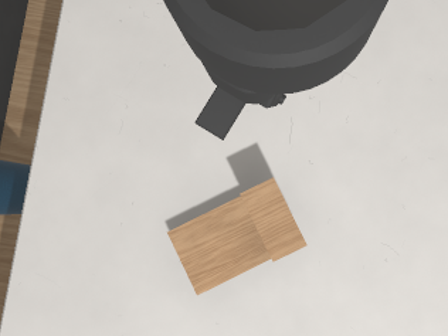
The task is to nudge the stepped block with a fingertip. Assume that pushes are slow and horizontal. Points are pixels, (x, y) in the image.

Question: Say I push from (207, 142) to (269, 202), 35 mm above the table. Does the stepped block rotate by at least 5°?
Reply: Yes.
